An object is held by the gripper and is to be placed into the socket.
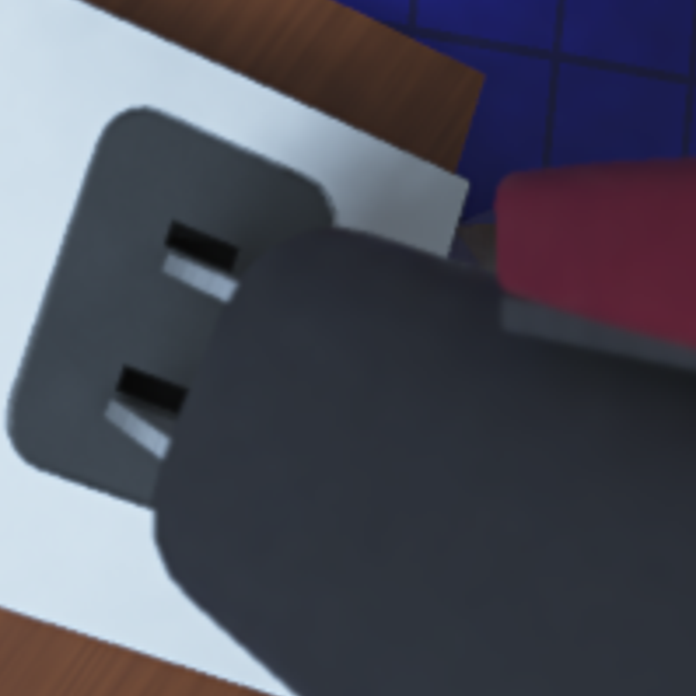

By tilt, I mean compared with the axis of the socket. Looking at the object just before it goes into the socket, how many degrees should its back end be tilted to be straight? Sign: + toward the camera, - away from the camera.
-2°
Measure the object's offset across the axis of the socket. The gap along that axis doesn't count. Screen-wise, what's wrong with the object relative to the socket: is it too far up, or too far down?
It's too far down on the screen.
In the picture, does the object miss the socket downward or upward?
It misses downward in the picture.
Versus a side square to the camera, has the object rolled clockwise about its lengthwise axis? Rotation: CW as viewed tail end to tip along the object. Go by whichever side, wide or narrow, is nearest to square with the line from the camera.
no
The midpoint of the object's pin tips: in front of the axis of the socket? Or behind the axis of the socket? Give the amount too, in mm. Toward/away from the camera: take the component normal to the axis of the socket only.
2.0 mm in front
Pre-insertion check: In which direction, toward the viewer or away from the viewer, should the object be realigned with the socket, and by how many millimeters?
Away from the viewer, 2.0 mm
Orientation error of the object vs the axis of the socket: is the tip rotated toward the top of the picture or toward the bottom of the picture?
up
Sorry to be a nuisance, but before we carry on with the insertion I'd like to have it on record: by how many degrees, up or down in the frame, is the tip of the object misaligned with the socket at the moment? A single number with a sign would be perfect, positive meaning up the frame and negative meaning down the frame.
+7°
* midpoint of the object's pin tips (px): (166, 345)
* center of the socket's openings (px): (178, 318)
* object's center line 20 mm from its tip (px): (317, 432)
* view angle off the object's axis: 34°
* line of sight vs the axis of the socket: 35°
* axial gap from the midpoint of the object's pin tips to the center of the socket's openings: 2.2 mm
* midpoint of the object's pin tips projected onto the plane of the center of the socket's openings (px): (151, 340)
